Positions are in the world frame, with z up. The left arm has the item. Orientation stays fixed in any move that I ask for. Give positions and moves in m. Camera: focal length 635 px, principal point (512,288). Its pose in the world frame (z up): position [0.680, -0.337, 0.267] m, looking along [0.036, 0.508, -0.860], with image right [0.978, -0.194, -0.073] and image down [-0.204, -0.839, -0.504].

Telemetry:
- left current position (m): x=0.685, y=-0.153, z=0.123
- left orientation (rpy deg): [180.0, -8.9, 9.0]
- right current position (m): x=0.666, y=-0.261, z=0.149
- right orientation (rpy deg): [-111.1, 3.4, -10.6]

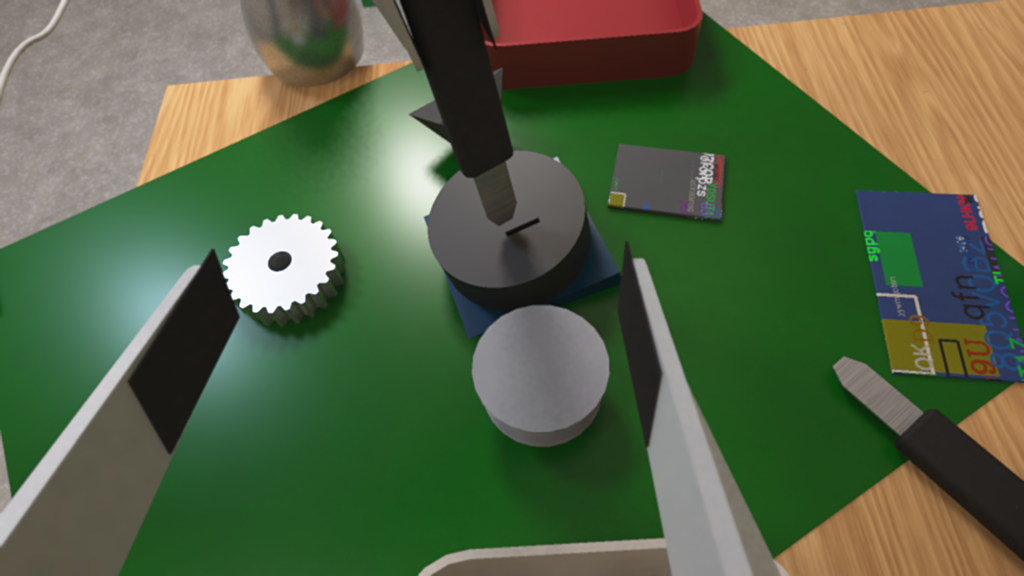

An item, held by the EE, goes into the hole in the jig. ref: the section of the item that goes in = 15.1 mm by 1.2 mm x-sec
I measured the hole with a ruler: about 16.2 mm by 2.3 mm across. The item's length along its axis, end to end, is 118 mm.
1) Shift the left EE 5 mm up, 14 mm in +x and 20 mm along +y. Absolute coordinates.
x=0.699, y=-0.133, z=0.128
